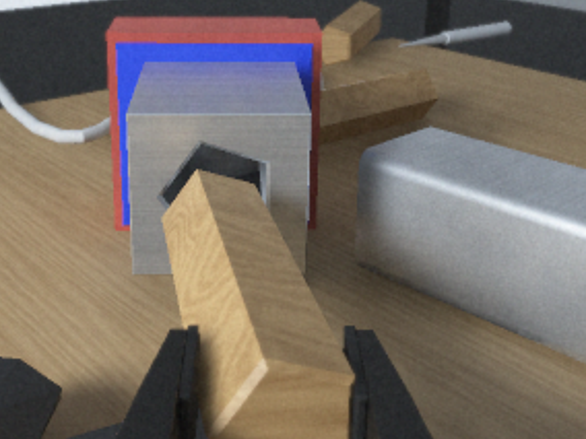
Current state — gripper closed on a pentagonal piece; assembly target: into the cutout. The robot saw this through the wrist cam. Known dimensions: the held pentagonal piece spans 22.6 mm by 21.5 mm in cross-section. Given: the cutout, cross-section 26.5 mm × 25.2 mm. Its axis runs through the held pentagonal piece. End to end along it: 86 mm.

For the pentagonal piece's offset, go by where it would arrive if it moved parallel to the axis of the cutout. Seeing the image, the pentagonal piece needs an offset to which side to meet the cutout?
The right
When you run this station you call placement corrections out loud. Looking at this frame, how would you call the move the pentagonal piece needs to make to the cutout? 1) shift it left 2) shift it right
2
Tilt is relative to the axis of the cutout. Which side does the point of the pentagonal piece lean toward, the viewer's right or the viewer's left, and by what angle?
The viewer's left, 7.9°
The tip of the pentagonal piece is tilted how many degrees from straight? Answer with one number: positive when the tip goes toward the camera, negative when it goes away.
-2.3°
